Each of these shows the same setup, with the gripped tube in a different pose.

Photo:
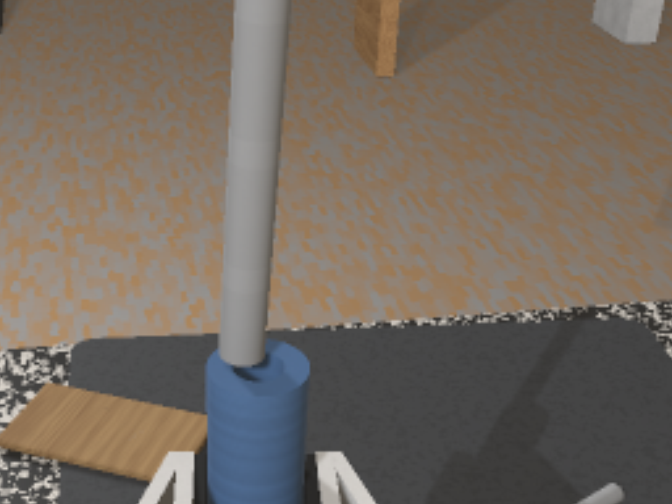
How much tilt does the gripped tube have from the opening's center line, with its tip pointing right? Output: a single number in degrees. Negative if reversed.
-2
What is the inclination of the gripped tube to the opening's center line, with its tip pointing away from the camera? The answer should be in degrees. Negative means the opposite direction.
2
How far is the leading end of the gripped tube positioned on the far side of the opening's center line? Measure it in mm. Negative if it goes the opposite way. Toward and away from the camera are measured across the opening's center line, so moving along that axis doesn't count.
2.4
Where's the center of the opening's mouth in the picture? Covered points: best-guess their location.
(258, 366)
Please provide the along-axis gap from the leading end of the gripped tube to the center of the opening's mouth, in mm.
0.6 mm

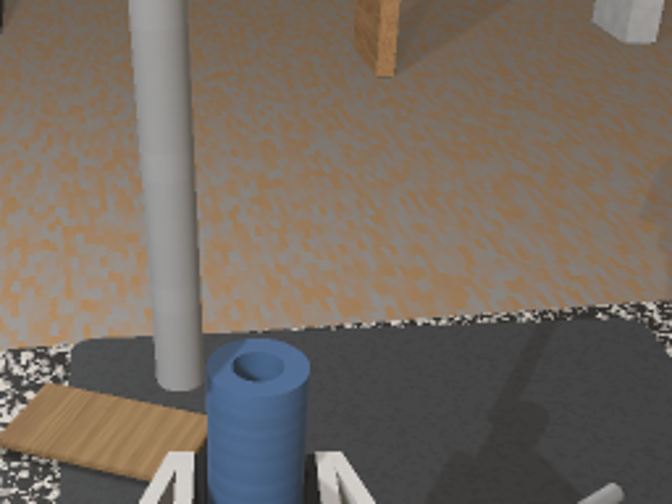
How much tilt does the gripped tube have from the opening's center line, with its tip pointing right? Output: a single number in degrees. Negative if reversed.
2
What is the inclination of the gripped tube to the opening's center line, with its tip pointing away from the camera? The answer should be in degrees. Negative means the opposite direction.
-1
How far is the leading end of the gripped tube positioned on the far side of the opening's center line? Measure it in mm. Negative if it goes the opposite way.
-4.1
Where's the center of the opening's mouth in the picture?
(258, 366)
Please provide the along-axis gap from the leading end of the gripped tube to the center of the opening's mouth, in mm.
1.0 mm

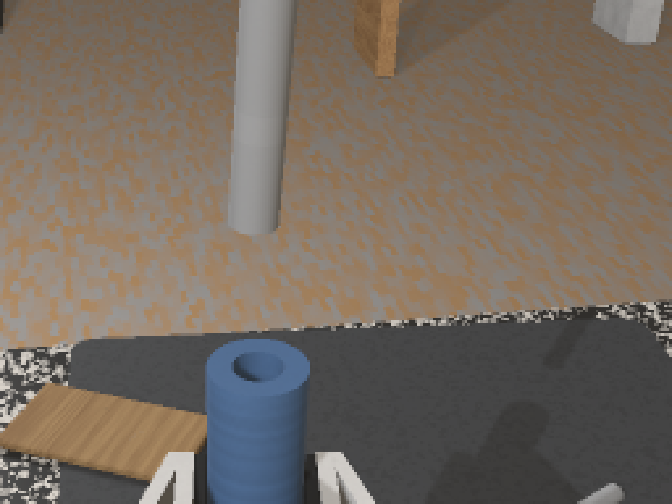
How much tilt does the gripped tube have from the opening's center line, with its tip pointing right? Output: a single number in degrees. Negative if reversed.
-3
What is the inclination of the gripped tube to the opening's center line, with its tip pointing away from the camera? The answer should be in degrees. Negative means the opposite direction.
1
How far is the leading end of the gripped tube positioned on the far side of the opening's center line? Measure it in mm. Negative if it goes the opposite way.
-0.7
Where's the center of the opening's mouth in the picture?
(258, 366)
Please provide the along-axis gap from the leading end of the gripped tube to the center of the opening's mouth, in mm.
22.1 mm

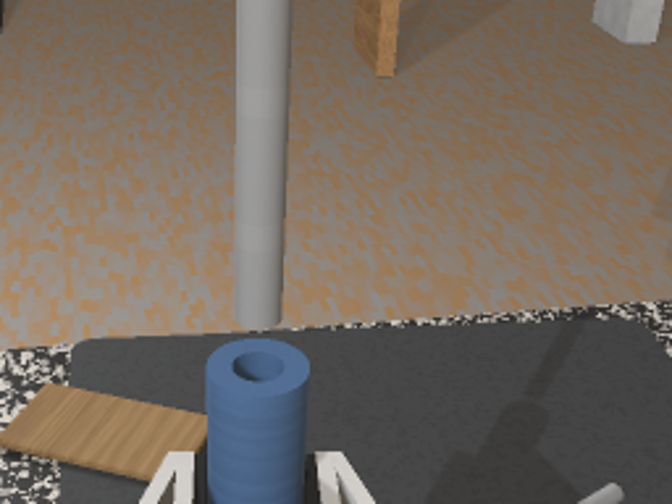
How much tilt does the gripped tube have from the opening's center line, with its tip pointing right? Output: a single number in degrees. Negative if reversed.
0
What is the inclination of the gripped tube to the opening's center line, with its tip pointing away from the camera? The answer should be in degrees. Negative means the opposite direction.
0
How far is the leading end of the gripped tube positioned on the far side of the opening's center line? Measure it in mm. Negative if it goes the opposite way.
1.7
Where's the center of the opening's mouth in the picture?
(258, 366)
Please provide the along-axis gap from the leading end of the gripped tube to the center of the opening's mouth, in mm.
6.9 mm

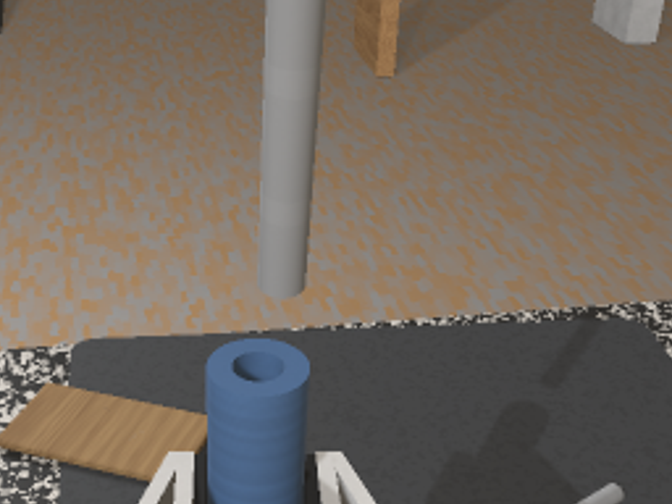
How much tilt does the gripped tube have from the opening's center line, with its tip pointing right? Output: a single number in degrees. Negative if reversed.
-1
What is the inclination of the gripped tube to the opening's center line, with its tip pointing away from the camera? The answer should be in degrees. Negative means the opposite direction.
10
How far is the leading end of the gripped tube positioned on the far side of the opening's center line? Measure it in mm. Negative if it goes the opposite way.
2.0
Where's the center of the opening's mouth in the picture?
(258, 366)
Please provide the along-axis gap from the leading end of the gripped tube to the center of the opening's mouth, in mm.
12.1 mm

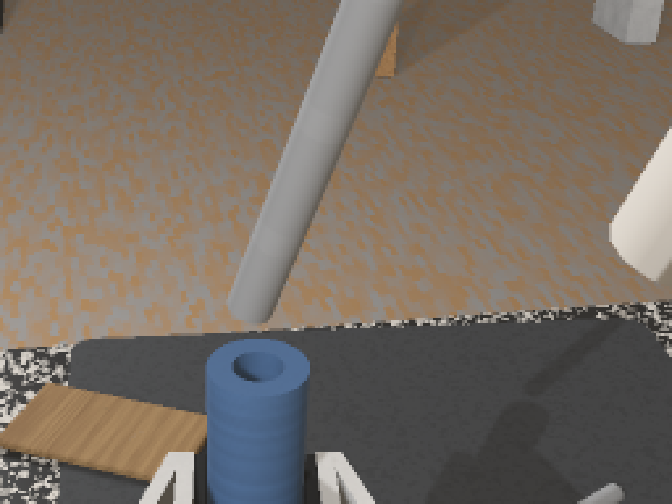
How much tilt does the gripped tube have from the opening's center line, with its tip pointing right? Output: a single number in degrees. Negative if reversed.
-16
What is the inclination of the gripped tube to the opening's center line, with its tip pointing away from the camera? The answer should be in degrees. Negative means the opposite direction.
10
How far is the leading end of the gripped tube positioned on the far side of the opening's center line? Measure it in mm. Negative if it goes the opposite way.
2.4
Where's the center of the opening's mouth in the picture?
(258, 366)
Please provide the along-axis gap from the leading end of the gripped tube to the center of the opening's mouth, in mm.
8.0 mm

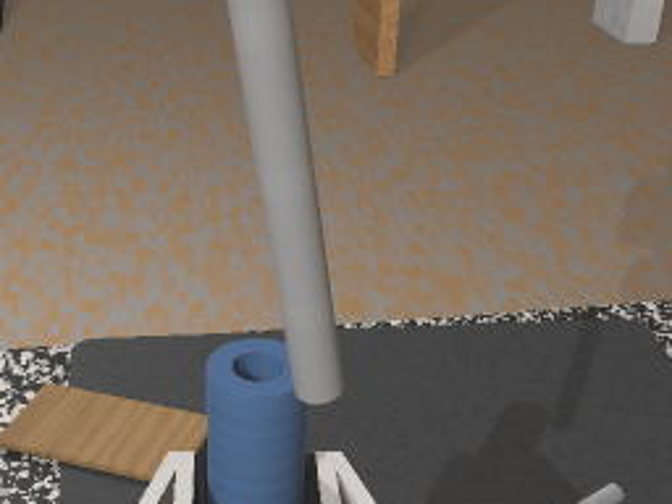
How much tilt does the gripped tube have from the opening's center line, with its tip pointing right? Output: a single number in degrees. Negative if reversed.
10
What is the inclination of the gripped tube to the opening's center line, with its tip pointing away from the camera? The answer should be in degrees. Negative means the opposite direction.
3
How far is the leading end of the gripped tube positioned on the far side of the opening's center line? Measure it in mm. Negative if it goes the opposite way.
-8.5
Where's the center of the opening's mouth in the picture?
(258, 366)
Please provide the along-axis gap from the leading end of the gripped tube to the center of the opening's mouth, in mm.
2.8 mm

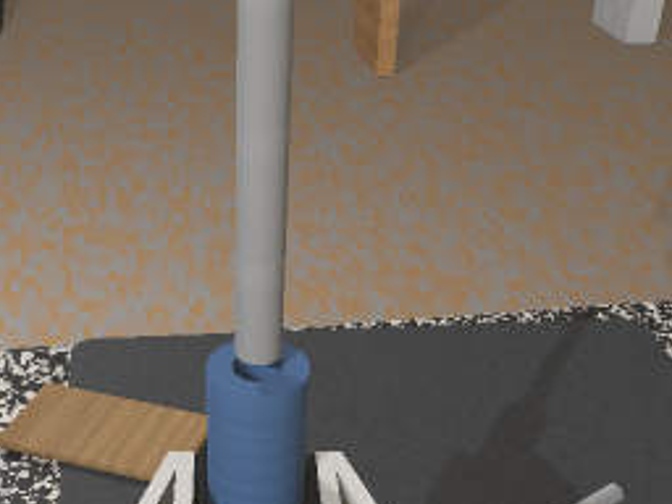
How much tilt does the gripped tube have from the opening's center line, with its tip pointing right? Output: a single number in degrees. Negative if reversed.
0
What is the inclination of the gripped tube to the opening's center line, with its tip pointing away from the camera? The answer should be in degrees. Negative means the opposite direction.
0
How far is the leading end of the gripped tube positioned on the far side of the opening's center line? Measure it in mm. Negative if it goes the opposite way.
0.0
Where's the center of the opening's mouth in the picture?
(258, 366)
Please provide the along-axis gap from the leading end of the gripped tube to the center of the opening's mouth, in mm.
2.4 mm
